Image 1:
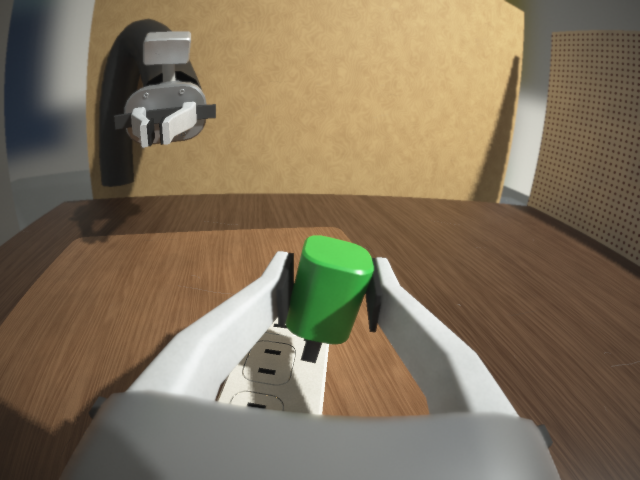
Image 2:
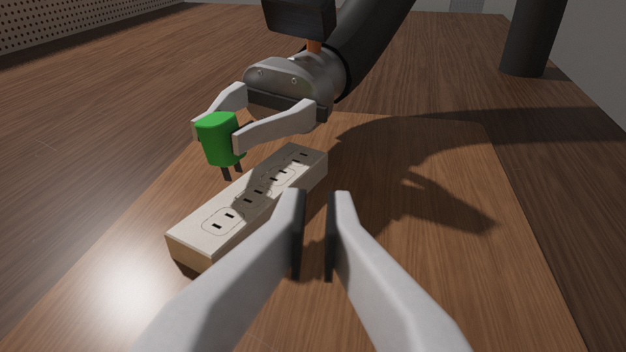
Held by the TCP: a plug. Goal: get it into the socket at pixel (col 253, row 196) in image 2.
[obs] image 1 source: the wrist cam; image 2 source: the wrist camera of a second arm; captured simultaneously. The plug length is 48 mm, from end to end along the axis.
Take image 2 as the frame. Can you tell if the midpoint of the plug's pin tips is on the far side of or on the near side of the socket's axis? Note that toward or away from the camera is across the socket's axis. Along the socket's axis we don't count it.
far side
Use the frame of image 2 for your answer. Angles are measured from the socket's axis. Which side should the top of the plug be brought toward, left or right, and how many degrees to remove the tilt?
Right, 9°
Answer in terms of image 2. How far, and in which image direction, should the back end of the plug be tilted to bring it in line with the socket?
9° to the right
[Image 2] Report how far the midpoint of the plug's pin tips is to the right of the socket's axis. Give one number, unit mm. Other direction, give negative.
-12
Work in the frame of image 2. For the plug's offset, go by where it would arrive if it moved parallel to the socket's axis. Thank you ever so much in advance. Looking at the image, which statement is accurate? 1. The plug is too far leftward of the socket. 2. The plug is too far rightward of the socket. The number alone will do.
1
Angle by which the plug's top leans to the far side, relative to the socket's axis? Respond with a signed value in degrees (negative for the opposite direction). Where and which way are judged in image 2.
4
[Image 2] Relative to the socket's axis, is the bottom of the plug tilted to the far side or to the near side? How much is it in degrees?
near side, 4°
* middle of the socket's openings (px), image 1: [269, 361]
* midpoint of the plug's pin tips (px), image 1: [309, 351]
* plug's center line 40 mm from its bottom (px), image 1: [333, 271]
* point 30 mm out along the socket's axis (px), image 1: [267, 310]
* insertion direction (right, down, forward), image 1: [-0.09, 0.91, 0.41]
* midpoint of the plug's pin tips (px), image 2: [234, 176]
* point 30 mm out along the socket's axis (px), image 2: [249, 162]
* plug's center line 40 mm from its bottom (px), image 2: [218, 128]
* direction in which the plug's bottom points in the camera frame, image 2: [0.16, 0.84, 0.52]
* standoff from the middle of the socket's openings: 11 mm
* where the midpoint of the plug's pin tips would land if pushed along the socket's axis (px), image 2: [235, 188]
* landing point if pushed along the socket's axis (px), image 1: [308, 368]
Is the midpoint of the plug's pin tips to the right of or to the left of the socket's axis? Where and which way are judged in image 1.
right
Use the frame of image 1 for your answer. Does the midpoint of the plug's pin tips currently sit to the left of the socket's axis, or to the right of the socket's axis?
right
